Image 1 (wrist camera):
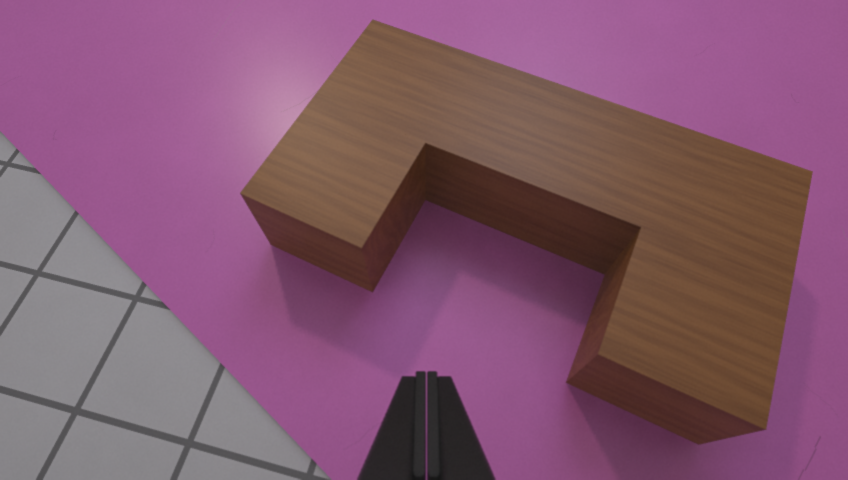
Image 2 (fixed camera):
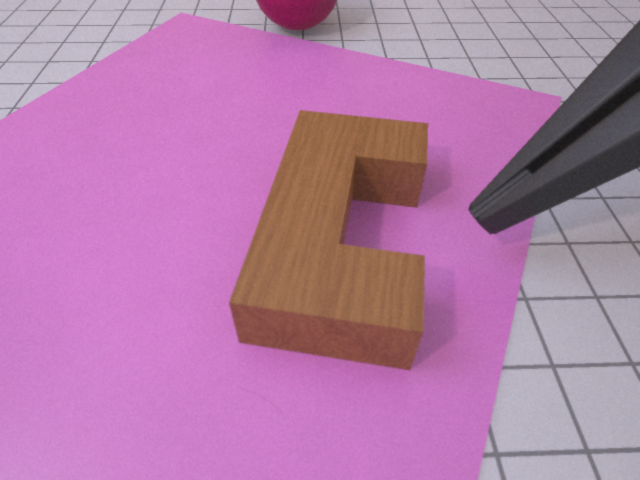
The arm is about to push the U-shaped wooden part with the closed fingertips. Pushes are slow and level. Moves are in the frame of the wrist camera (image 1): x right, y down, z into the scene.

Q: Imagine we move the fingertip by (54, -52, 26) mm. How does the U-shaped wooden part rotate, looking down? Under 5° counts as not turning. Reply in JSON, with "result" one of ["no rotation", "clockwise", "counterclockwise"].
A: {"result": "counterclockwise"}

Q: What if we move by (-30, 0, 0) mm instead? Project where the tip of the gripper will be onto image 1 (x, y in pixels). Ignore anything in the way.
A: (261, 400)

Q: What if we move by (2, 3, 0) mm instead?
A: (437, 416)
